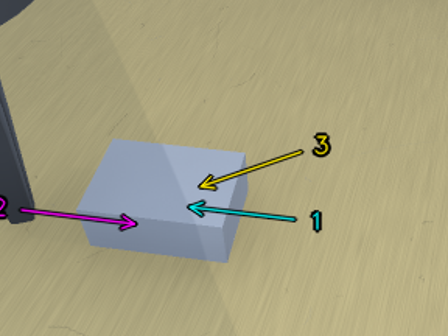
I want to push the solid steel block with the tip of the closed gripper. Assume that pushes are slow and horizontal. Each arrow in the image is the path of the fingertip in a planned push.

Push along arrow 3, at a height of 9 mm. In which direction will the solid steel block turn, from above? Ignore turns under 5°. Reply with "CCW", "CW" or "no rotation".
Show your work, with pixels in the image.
The push goes from [301, 151] to [201, 186].
In the image, it goes mostly left.
The center of mass is at [168, 198].
The push's line passes through the center of mass.
Pushing left, through the center of mass, slides it with almost no turn.
Answer: no rotation
